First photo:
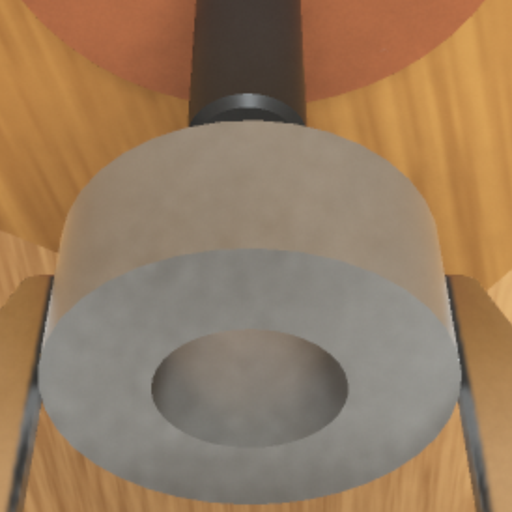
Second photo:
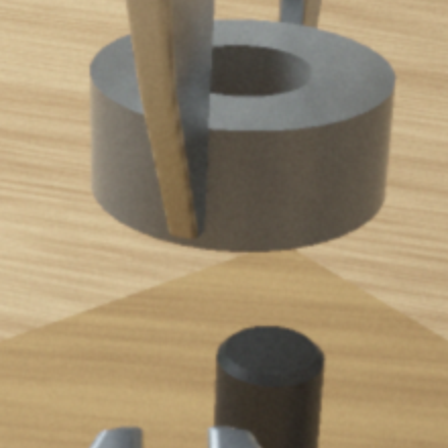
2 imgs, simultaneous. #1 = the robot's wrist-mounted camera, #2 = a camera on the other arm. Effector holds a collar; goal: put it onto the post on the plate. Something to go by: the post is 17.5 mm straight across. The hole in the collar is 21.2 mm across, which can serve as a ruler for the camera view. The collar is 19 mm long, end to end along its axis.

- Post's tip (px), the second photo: (271, 349)
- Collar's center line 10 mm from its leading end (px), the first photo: (249, 327)
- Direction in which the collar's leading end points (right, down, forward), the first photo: [0.00, -0.64, 0.77]
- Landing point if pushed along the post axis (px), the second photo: (230, 339)
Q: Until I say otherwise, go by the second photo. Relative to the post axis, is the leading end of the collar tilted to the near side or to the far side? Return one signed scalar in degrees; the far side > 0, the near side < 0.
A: 0
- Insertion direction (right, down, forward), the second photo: [-0.02, 0.90, 0.44]
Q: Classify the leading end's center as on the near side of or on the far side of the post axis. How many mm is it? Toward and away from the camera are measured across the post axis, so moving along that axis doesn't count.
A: 2.4 mm to the far side
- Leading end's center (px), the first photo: (250, 260)
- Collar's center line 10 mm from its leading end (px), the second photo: (240, 123)
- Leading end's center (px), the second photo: (237, 183)
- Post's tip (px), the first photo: (247, 146)
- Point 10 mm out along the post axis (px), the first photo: (247, 196)
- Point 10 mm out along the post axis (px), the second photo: (274, 295)
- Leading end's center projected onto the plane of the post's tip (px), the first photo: (250, 109)
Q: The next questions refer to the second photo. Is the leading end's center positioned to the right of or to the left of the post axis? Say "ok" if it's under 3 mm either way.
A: Left
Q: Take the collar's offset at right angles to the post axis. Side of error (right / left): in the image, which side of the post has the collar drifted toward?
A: Left
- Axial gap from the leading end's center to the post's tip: 27.9 mm
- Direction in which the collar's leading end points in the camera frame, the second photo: [-0.02, 0.90, 0.44]
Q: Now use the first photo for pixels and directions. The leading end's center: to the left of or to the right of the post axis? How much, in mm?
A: 0.4 mm right
